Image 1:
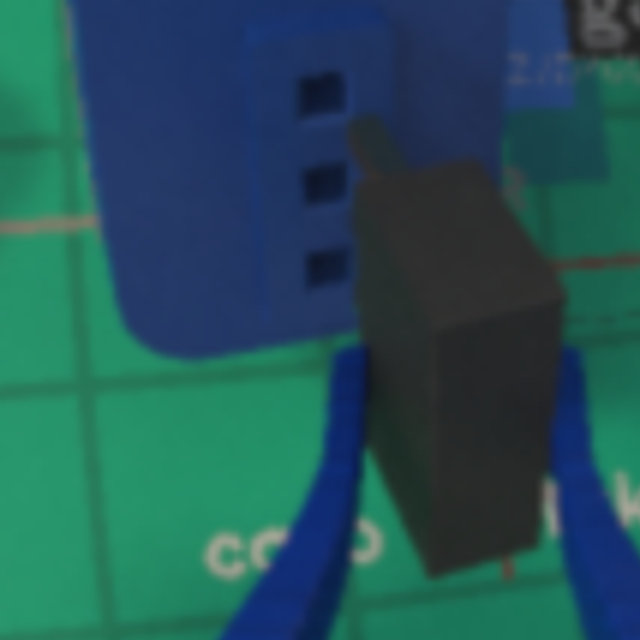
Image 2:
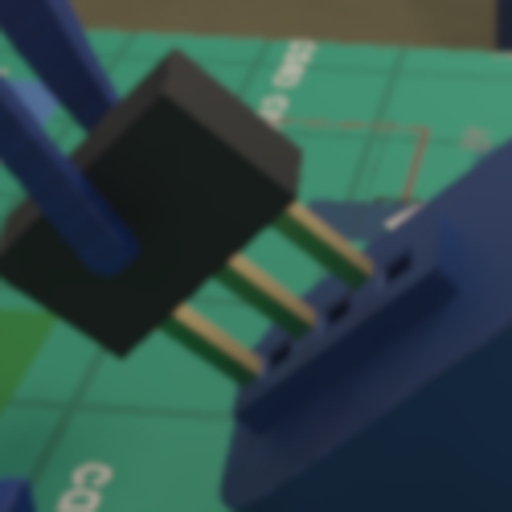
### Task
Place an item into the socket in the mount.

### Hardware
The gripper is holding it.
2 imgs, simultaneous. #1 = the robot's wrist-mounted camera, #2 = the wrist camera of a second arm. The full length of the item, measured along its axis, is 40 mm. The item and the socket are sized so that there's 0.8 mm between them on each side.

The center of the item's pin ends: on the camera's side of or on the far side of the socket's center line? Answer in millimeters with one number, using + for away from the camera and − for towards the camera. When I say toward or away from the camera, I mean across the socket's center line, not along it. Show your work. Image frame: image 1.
Image 1: leading end at (363, 213), socket at (328, 188)
Image 2: leading end at (307, 326), socket at (334, 312)
Let g be the gap along the axis, d the offset away from image 1's camera, and s the offset to the right in image 1
s ≈ 2.5 mm
In image 1 it looks 4.4 mm out along the axis: 0.58 g + 0.82 d - 0.01 s = 4.4
In image 2 it looks 1.5 mm out along the axis: 0.93 g + 0.05 d - 0.35 s = 1.5
Solving: g = 2.4 mm, d = 3.7 mm
Answer: 3.7

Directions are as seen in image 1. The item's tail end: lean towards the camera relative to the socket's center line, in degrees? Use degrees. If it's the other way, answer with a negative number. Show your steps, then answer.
Leading end at (363, 213)
30 mm back along its center line: (457, 384)
If it were straight, that would be at (443, 373)
The difference has a component of 16.3 px away from the camera
At about 7.03 px/mm, that's 16.3 / 7.03 = 2.3 mm
Its tail end leans asin(2.3 / 30) = 4° that way, so its leading end points towards the camera
Answer: -4

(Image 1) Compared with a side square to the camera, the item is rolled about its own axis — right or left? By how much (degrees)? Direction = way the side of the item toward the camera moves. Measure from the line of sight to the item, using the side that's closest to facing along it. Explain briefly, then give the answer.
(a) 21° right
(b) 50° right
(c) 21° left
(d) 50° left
Across its leading end, its midline runs from (349, 216) to (378, 210)
Square to the camera, that would run from (350, 220) to (377, 206)
So it's rolled about 21° right
Answer: a

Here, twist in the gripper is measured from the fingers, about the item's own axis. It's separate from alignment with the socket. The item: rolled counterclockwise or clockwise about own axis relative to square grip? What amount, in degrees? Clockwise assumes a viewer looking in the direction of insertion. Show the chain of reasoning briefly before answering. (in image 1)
Across its leading end, its midline runs from (349, 216) to (378, 210)
Square in the fingers, that would run from (349, 216) to (378, 209)
So it's rolled about 1° clockwise
Answer: clockwise, 1°
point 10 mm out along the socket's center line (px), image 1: (350, 235)
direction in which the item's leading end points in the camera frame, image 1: [-0.37, -0.59, 0.72]
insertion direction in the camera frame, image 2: [0.63, 0.62, 0.47]
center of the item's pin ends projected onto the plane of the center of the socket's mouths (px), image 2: (318, 336)
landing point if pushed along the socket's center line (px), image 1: (358, 202)
